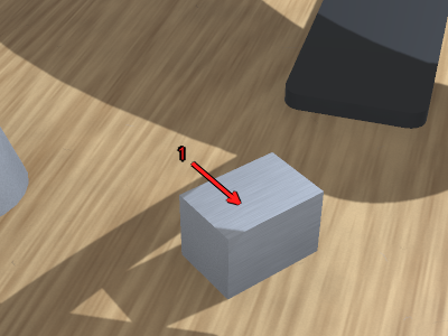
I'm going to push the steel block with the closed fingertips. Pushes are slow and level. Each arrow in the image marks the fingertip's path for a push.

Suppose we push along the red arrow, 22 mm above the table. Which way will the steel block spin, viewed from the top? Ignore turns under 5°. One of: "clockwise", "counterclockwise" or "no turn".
no turn
